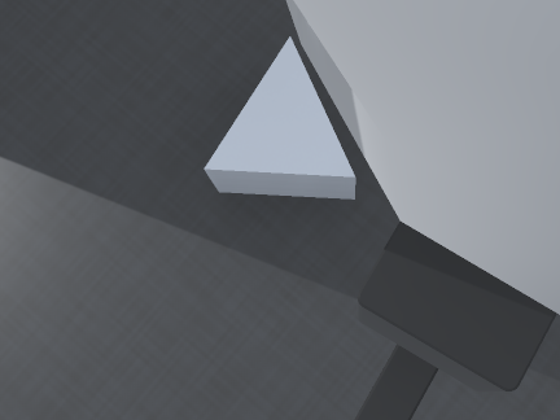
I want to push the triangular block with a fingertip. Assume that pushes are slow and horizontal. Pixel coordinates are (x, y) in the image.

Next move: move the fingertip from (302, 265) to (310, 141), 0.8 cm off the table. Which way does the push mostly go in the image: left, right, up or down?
up

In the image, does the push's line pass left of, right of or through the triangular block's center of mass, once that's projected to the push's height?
Right of it

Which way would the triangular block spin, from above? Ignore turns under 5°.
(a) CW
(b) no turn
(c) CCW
c
